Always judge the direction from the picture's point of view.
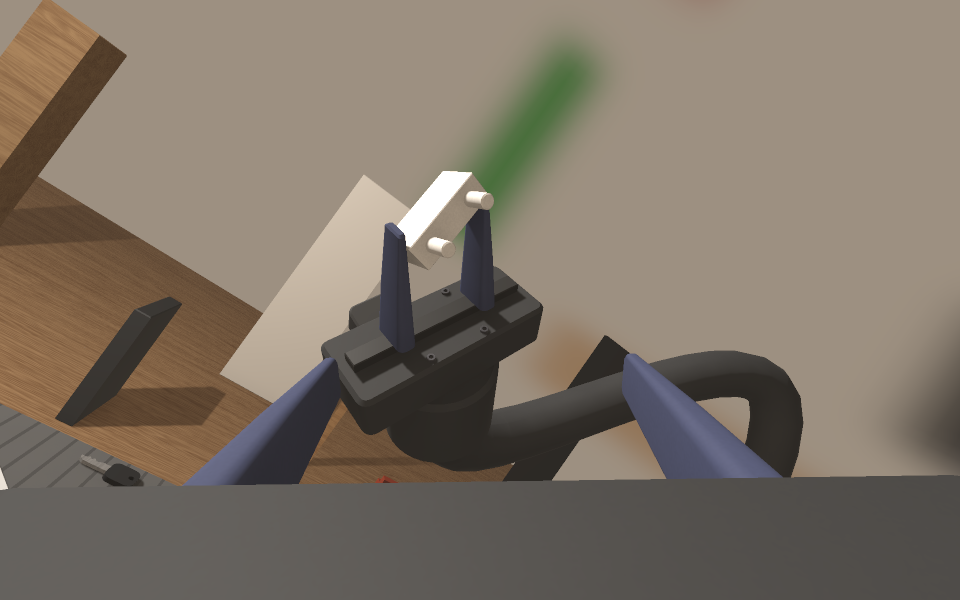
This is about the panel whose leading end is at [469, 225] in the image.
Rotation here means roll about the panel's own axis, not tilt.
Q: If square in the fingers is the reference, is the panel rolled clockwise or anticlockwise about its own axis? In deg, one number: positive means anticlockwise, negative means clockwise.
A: 30
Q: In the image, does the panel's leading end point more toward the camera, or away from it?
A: Toward
